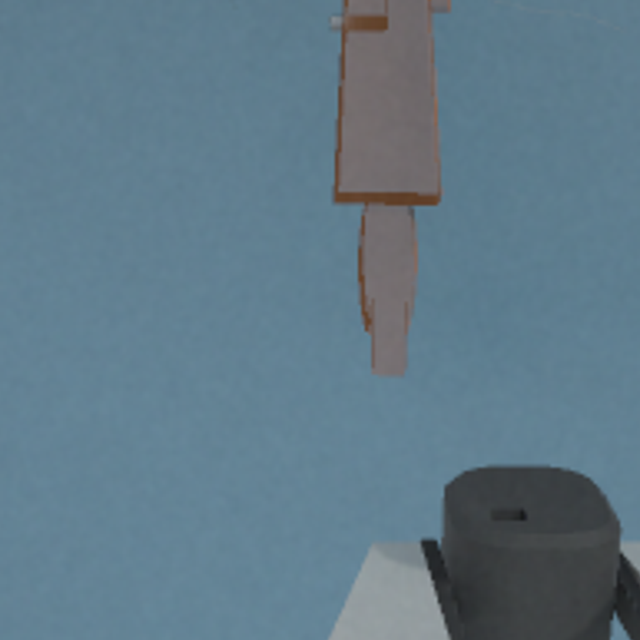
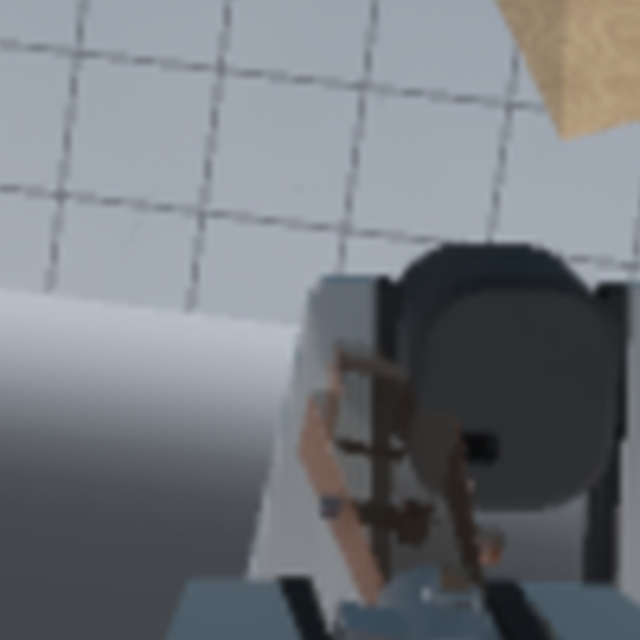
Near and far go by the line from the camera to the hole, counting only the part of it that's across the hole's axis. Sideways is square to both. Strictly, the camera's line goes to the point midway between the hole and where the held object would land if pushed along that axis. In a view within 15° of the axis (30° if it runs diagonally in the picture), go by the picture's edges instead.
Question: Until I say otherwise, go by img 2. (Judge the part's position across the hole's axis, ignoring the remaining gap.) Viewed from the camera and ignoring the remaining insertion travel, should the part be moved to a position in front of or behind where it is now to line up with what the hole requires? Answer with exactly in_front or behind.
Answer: behind
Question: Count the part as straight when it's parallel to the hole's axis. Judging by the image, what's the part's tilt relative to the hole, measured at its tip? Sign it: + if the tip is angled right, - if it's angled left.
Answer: 3°
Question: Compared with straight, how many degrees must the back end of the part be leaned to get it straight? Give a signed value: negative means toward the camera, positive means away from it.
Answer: -2°
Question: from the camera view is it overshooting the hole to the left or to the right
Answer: to the left
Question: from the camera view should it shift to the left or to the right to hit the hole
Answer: to the right
